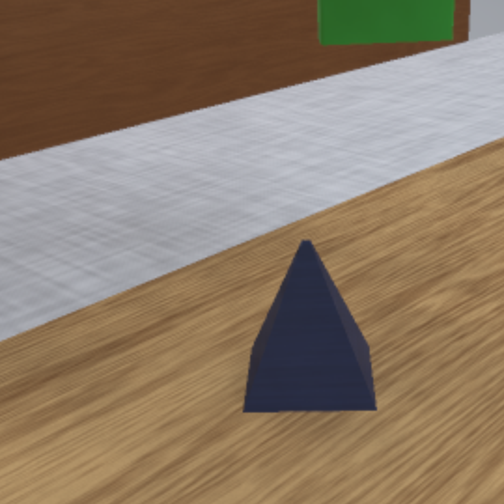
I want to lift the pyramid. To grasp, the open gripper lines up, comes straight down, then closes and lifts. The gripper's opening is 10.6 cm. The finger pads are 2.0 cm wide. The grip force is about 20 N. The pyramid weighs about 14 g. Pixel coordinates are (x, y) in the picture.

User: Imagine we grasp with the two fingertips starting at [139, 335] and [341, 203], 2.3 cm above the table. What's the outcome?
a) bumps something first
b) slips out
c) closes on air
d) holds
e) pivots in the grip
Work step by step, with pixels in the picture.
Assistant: Way in: clear.
Between the pads: nothing. They close 0.7 cm to the side of it.
Answer: c
